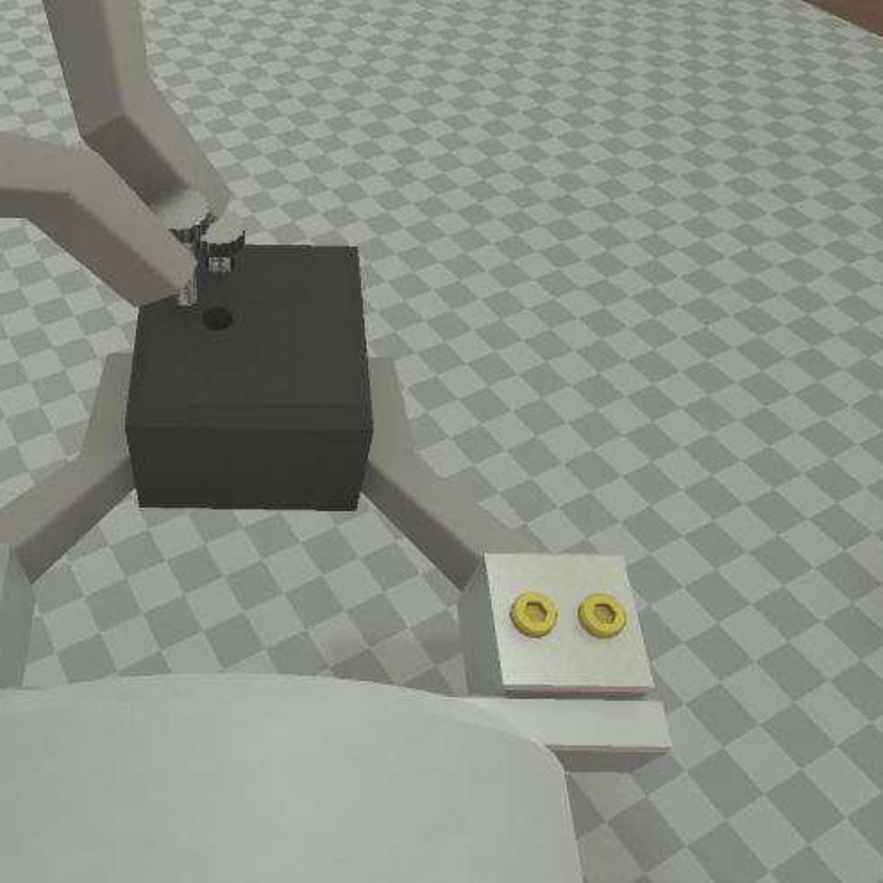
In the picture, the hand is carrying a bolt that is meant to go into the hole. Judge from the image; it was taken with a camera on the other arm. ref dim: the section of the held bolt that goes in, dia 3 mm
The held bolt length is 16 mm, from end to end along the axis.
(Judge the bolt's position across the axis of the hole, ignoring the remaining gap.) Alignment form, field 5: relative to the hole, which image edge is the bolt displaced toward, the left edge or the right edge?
Left edge

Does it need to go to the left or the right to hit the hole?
right

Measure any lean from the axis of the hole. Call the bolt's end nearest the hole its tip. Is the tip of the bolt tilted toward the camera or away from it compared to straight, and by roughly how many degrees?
Away from the camera, 4°

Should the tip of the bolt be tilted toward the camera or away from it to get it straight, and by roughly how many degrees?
Toward the camera, 4°

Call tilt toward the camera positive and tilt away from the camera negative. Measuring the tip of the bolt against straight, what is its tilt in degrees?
-4°

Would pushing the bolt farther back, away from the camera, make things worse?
Yes

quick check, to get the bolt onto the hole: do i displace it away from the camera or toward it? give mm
toward the camera, 2.9 mm
